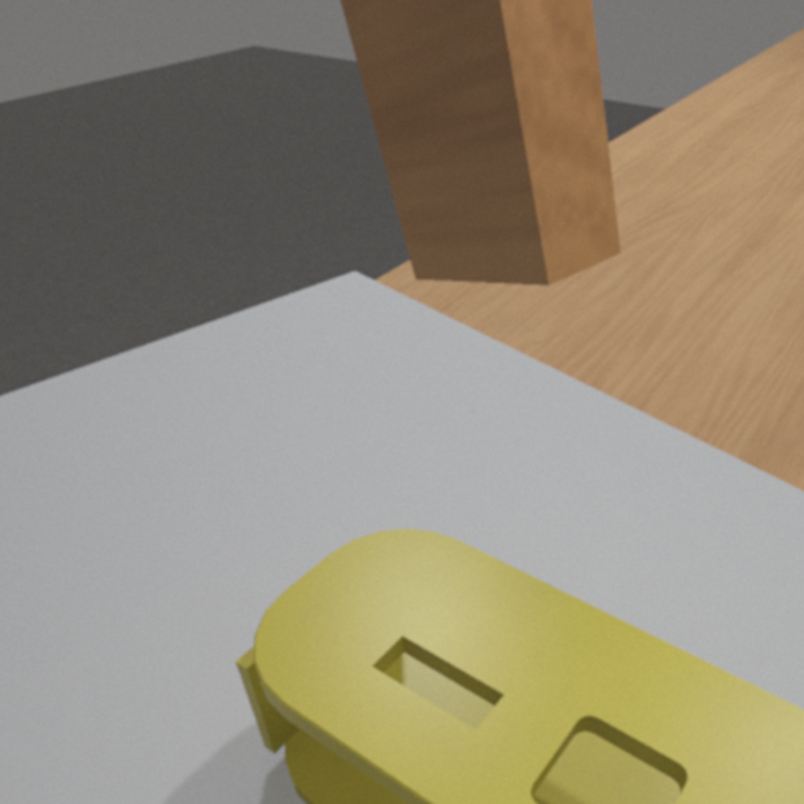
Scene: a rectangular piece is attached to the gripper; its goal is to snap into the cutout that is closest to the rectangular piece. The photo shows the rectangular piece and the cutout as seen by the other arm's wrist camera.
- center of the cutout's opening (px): (437, 680)
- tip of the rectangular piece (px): (508, 267)
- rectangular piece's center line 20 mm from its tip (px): (457, 15)
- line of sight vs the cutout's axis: 36°
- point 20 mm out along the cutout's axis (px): (435, 603)
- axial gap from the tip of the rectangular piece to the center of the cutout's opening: 73 mm
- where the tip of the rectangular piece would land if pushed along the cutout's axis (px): (482, 699)
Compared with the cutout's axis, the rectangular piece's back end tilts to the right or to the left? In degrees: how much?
left, 15°
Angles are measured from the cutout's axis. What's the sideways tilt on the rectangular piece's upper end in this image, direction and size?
Left, 15°
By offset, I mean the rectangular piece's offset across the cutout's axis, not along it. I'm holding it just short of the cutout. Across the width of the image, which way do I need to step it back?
To the left.
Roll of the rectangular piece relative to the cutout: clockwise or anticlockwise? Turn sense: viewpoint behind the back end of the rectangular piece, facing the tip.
clockwise
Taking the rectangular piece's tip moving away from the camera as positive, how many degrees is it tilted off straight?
-11°
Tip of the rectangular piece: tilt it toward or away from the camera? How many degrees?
Away, 11°
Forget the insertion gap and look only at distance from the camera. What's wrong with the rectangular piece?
Too close to the camera.
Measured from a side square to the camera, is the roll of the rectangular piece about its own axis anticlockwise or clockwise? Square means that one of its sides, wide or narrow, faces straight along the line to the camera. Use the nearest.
anticlockwise
